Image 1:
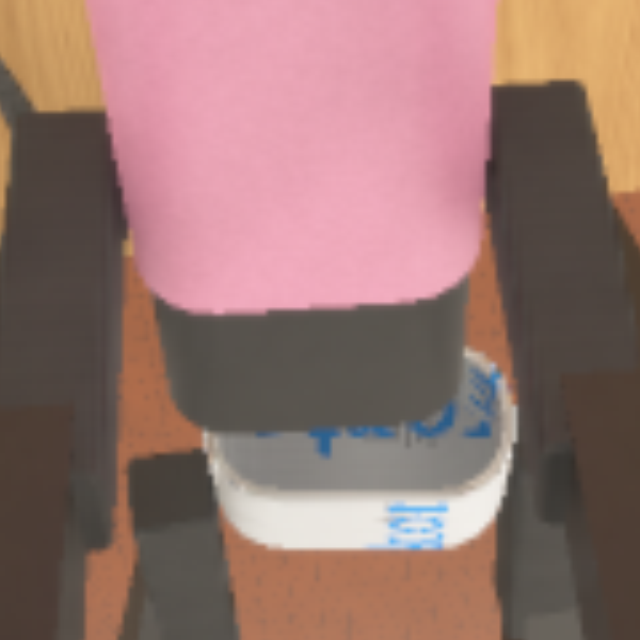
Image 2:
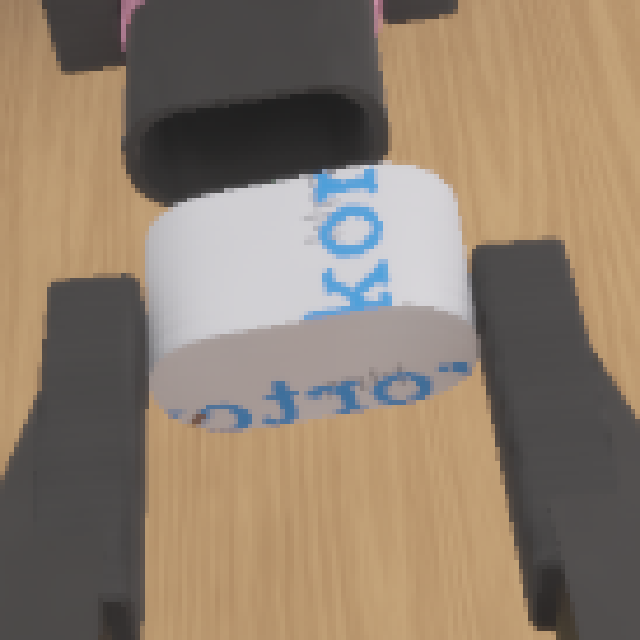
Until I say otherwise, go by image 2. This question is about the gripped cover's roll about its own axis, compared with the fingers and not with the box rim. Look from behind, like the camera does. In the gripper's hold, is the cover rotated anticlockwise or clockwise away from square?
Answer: It's rotated anticlockwise by 9 degrees.
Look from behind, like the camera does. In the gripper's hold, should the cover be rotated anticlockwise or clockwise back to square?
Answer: It should be rotated clockwise by 9 degrees.
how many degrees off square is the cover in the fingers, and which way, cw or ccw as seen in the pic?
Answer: 9° ccw
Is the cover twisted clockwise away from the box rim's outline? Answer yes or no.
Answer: No
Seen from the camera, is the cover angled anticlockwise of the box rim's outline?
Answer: Yes
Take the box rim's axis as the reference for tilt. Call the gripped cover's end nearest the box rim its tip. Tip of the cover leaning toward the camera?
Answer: Yes
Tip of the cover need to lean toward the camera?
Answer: No
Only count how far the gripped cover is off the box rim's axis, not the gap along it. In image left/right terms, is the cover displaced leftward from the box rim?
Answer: No
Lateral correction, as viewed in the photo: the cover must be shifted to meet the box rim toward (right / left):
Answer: Left
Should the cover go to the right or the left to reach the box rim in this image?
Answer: The left
